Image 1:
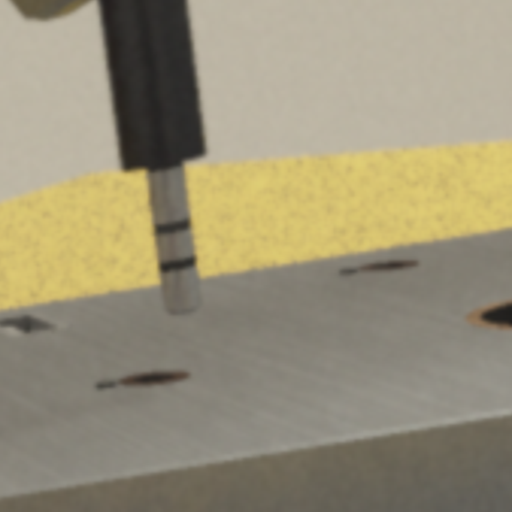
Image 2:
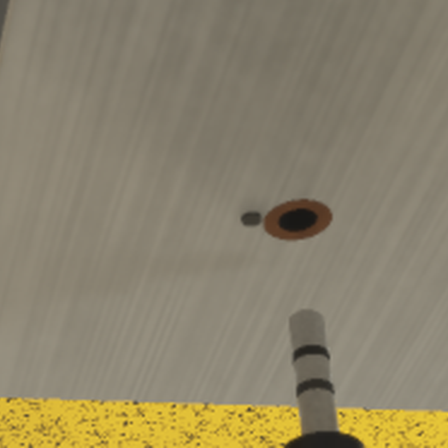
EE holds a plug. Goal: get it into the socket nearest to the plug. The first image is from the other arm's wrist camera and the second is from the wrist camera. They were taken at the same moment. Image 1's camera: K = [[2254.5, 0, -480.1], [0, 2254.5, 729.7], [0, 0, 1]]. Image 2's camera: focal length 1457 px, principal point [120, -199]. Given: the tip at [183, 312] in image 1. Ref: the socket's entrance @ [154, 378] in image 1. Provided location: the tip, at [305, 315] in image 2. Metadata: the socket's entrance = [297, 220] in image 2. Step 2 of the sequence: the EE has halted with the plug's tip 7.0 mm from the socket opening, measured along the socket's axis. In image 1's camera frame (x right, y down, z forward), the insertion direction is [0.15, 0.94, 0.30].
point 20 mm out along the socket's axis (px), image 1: [141, 170]
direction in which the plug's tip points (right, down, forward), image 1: [0.21, 0.93, 0.28]
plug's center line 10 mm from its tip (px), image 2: [317, 411]
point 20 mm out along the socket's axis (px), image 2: [335, 412]
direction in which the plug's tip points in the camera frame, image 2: [-0.01, -0.61, 0.79]
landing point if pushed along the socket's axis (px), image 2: [294, 253]
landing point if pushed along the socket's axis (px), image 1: [188, 385]
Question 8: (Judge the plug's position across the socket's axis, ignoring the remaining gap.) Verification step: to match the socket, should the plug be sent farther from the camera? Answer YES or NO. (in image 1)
YES
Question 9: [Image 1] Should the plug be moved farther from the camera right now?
Yes
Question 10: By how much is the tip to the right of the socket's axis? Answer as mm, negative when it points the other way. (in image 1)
+3
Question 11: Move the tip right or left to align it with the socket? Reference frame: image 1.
left
